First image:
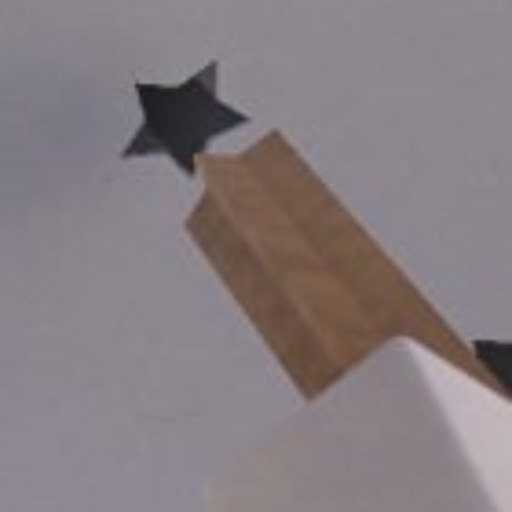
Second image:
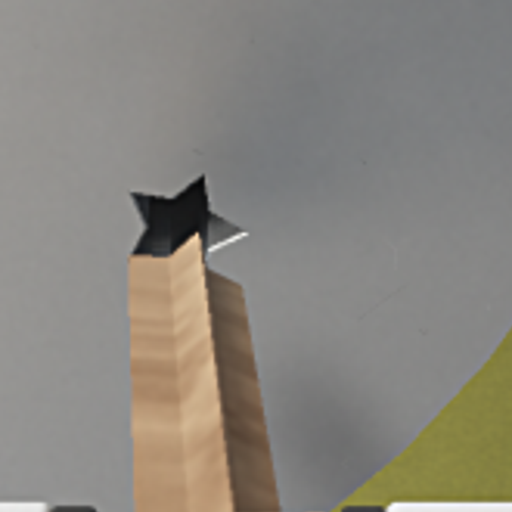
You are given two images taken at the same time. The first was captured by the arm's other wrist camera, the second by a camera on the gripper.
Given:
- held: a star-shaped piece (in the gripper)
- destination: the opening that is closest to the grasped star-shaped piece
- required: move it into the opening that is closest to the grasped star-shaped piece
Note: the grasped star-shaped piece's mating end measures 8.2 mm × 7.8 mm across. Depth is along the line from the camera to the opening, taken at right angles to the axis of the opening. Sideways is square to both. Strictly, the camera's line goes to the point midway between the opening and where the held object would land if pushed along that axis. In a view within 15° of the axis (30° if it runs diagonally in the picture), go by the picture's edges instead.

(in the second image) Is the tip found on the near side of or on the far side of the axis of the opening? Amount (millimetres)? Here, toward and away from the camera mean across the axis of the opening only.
0 mm
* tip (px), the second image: [179, 287]
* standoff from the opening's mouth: 10 mm

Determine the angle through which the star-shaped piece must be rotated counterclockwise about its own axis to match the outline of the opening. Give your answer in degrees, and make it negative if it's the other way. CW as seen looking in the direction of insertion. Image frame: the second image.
-3

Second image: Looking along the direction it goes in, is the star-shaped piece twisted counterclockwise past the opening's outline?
Yes.
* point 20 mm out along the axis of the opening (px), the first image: [322, 271]
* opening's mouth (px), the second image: [181, 230]
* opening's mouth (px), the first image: [183, 120]
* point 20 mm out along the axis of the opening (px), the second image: [175, 359]
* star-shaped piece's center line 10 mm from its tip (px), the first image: [308, 268]
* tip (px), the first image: [244, 187]

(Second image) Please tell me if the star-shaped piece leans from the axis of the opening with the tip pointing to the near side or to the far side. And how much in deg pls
2° to the far side

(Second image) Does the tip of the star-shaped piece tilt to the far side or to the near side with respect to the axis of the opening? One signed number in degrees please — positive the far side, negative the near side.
2
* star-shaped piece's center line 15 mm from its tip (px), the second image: [188, 388]
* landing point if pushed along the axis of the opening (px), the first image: [182, 120]
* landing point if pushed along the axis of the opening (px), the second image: [182, 229]

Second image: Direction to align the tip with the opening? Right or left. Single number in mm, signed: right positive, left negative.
0
